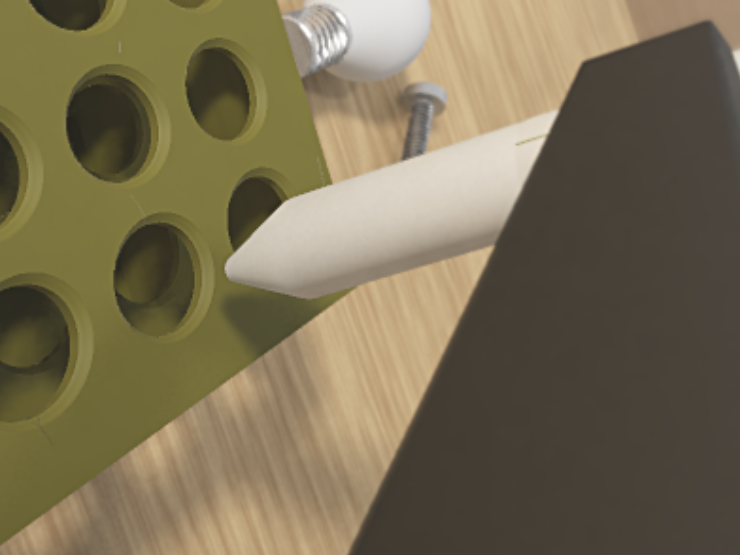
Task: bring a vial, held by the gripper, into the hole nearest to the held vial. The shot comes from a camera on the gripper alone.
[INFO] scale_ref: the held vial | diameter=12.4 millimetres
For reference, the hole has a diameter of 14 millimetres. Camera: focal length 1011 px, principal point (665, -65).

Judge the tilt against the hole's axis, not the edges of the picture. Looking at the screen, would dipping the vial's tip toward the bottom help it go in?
No
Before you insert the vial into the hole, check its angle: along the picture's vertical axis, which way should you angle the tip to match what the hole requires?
Up
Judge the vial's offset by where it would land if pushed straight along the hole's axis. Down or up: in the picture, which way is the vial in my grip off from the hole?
down
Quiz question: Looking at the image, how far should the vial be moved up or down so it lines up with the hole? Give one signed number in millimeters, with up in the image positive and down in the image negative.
+1.1 mm
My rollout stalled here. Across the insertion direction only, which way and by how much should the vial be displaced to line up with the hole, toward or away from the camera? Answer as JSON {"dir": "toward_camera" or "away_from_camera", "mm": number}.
{"dir": "toward_camera", "mm": 2.2}
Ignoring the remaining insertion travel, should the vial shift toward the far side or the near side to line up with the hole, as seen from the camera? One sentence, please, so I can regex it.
It should shift toward the near side.
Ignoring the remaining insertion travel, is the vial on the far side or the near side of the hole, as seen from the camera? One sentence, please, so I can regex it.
It is on the far side.
